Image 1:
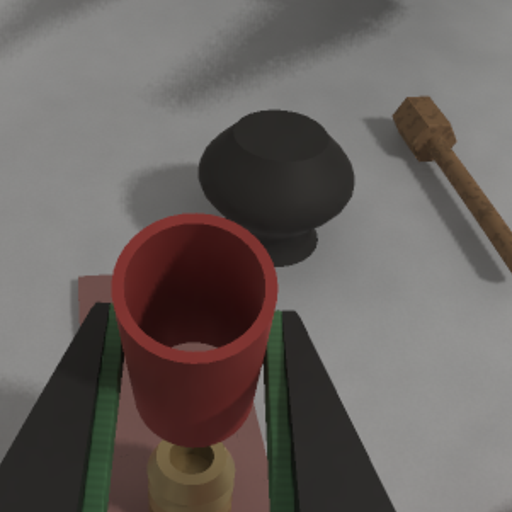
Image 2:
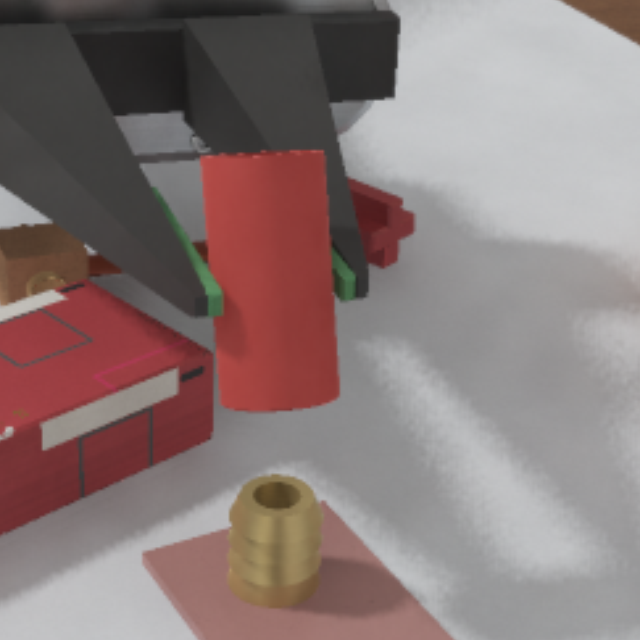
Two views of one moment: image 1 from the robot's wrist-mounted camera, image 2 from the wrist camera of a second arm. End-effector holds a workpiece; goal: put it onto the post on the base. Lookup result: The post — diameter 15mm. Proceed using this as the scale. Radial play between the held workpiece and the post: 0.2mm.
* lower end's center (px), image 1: [194, 390]
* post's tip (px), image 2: [277, 495]
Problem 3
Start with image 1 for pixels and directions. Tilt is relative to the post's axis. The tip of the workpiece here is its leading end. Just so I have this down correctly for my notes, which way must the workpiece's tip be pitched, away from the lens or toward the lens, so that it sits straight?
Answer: Toward
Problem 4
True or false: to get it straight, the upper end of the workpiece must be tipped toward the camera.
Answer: False
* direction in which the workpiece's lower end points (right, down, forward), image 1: [-0.06, 0.53, 0.84]
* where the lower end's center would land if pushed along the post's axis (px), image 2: [276, 495]
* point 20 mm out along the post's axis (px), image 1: [194, 379]
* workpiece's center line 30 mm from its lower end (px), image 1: [194, 310]
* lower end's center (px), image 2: [280, 399]
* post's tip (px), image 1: [191, 455]
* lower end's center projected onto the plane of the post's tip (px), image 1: [191, 456]
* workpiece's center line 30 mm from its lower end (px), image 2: [265, 200]
